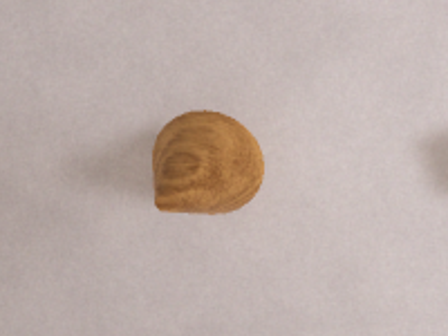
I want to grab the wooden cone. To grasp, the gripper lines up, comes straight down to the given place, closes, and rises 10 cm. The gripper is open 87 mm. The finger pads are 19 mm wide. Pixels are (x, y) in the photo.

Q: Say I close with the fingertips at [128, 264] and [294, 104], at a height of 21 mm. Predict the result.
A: It's held firmly, and lifts cleanly.
